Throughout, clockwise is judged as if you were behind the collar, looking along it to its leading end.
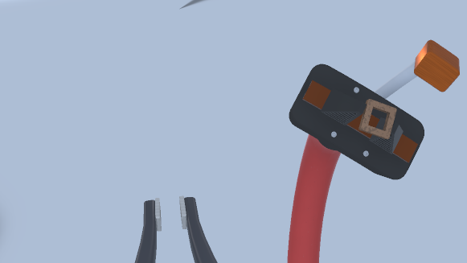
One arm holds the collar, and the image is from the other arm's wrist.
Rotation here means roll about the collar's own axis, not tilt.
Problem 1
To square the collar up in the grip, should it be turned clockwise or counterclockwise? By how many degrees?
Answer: counterclockwise, 12°
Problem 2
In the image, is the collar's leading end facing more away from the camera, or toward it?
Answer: toward
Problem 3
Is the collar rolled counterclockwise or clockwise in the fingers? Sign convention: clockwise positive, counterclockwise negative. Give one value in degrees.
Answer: 12
